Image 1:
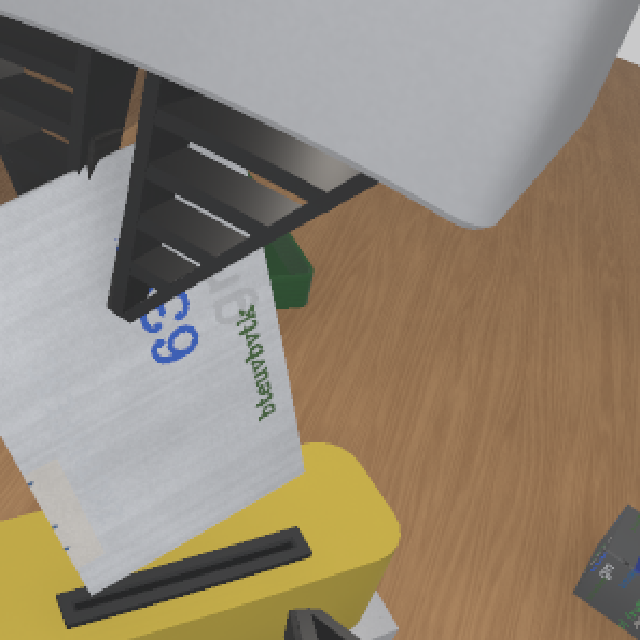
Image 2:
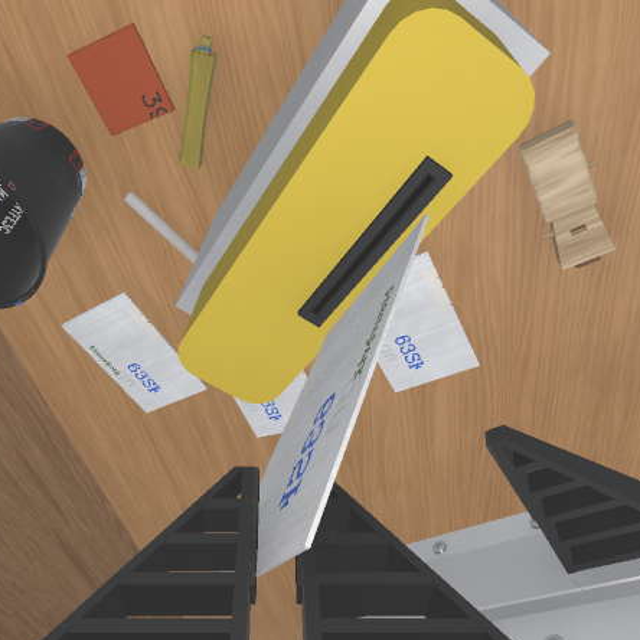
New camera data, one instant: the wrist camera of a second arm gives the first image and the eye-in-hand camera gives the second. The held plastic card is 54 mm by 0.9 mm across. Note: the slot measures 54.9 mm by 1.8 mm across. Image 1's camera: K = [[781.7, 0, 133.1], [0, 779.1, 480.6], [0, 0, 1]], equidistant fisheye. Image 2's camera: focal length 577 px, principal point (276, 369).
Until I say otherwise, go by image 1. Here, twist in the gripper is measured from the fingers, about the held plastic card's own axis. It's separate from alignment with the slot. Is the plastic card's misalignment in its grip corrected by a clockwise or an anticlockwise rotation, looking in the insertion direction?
Anticlockwise

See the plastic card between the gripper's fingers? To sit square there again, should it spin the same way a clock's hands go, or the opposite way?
It should spin the opposite way to a clock's hands, by 23°.

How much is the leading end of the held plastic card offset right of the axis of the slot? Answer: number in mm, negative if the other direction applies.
1

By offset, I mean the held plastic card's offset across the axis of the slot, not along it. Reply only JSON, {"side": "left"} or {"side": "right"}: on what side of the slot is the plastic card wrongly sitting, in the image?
{"side": "right"}

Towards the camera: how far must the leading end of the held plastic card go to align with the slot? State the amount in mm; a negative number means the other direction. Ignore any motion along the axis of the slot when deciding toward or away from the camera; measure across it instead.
0

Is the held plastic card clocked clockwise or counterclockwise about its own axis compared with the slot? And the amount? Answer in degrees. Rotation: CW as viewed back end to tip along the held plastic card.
counterclockwise, 7°

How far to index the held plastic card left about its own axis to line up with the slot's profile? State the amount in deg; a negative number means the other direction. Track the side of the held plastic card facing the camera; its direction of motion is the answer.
7
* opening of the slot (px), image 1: (188, 573)
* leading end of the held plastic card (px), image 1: (200, 532)
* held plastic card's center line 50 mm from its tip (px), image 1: (139, 356)
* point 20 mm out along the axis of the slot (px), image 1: (196, 521)
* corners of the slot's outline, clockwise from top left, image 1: (76, 601), (289, 540), (292, 546), (79, 608)
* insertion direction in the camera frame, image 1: [-0.03, 0.65, 0.76]
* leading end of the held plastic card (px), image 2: (371, 282)
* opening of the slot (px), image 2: (367, 252)
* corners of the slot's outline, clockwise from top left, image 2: (427, 177), (432, 181), (317, 314), (312, 312)
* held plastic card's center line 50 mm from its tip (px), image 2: (311, 427)
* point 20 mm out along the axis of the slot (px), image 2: (366, 290)
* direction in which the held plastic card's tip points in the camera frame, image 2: [0.36, -0.72, 0.59]
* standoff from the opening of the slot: 17 mm
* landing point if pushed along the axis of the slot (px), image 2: (370, 252)
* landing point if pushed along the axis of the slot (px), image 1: (193, 575)
